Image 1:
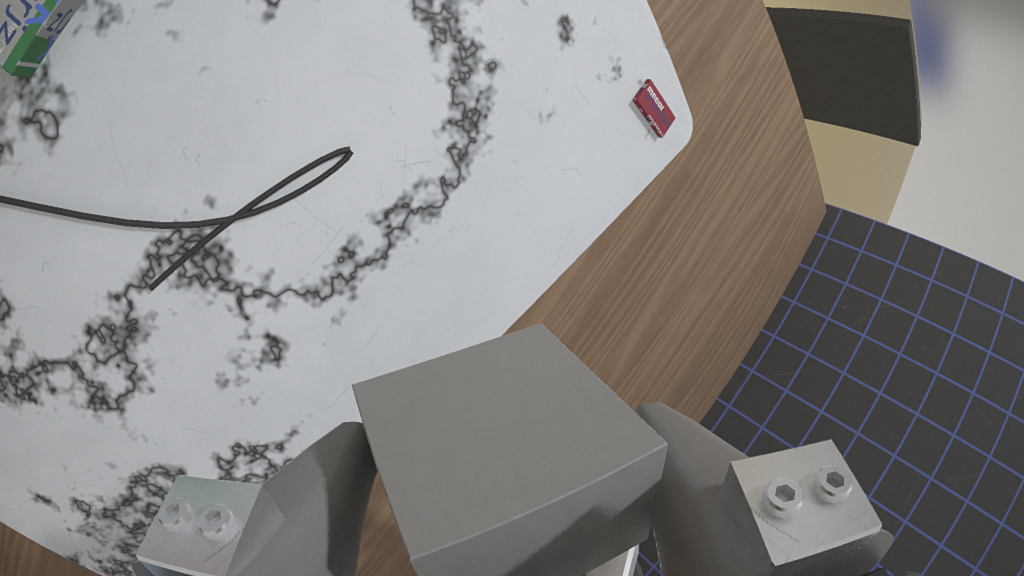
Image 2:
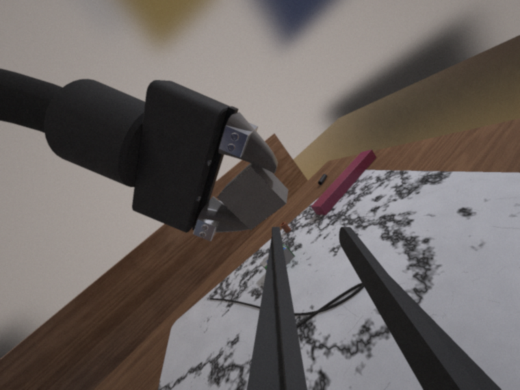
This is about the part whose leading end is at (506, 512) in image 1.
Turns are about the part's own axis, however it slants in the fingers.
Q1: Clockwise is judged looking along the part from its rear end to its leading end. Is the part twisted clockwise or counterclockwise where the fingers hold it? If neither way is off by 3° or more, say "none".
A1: Counterclockwise
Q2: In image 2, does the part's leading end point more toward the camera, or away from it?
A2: Toward
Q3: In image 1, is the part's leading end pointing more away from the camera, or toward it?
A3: Away
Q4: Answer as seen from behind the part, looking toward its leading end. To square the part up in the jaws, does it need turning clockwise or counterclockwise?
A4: Clockwise
